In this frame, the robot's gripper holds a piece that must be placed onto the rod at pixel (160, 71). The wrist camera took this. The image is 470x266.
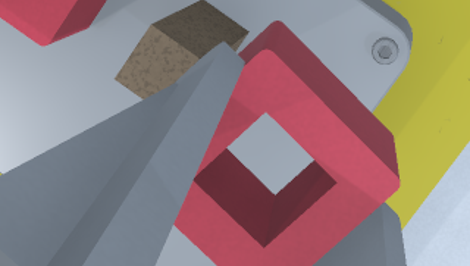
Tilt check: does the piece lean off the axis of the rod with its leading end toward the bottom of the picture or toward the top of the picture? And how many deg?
3° up
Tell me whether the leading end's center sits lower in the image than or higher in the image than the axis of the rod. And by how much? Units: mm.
10.1 mm lower
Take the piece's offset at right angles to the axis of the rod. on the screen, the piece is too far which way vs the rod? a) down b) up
a
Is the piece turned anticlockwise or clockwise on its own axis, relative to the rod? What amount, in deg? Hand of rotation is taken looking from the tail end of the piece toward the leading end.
12° clockwise
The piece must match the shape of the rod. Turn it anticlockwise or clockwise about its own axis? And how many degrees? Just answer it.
12° anticlockwise
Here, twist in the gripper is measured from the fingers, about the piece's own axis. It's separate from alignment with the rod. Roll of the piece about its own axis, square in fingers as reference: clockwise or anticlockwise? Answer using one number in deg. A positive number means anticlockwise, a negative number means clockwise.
0
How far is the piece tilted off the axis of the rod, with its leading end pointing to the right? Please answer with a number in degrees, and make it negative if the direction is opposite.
-6
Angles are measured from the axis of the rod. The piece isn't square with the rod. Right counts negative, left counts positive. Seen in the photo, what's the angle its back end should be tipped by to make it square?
6°
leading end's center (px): (276, 135)
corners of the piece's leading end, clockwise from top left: (152, 132), (278, 16), (397, 138), (274, 248)
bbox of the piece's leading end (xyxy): [152, 16, 397, 248]
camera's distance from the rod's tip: 15.5 cm
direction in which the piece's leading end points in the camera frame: [-0.04, -0.19, 0.98]
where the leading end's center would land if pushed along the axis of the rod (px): (278, 131)
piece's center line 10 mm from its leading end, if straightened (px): (264, 154)
